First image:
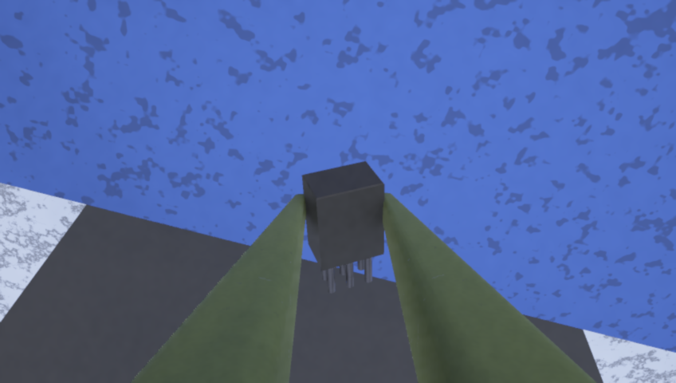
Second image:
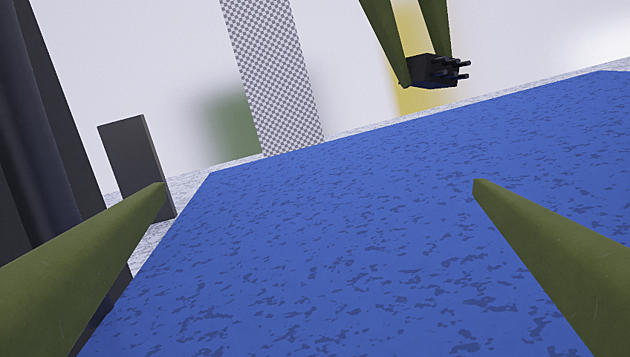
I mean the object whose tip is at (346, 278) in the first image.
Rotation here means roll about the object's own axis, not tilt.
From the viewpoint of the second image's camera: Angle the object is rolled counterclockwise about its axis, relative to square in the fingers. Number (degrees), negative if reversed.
-19
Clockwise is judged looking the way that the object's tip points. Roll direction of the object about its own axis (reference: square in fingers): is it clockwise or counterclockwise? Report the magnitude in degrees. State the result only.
19° counterclockwise
